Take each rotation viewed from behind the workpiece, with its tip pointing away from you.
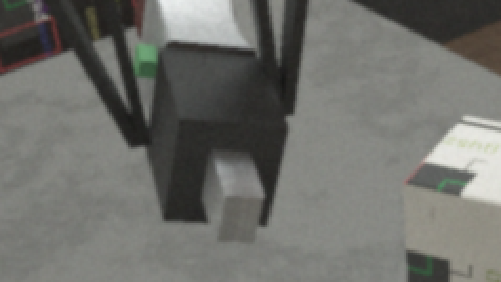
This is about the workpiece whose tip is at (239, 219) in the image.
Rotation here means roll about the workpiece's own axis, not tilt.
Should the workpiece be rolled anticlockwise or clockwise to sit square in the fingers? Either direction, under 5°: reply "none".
clockwise

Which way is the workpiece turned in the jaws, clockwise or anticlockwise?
anticlockwise
